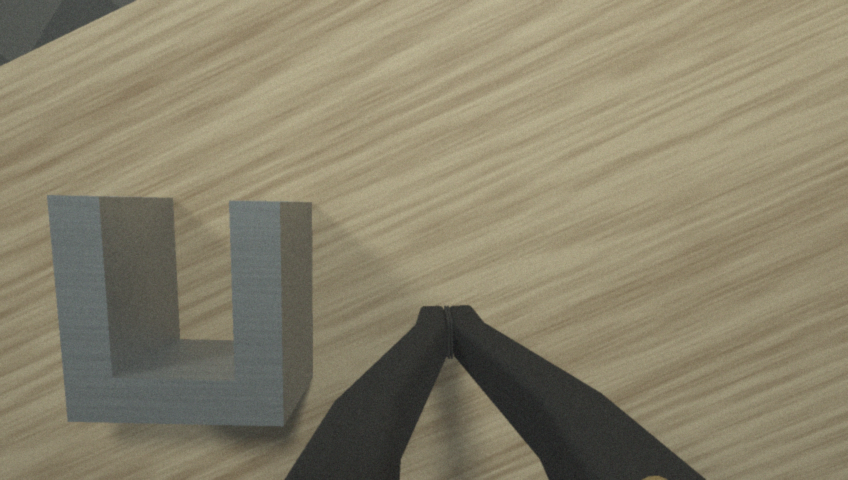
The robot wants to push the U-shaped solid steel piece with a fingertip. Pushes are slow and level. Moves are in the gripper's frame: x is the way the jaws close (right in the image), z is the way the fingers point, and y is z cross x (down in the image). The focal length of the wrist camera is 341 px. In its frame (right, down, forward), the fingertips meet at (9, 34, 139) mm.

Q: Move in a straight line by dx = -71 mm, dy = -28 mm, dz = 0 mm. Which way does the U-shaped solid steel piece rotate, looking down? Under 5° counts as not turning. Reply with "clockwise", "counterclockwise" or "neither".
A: counterclockwise

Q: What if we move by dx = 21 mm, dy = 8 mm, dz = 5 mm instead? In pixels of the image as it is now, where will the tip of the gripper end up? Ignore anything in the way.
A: (495, 336)
